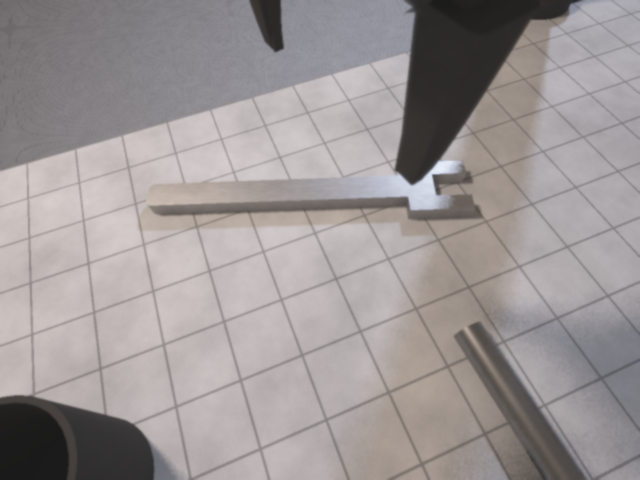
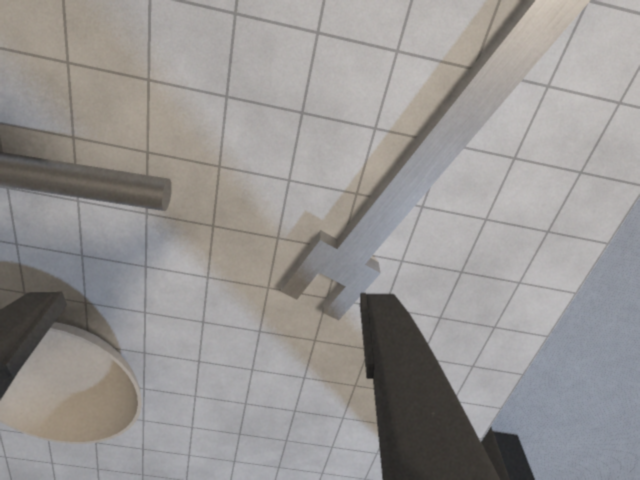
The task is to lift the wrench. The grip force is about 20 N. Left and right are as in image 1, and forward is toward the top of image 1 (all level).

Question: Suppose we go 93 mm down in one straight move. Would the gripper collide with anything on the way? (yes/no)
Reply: no
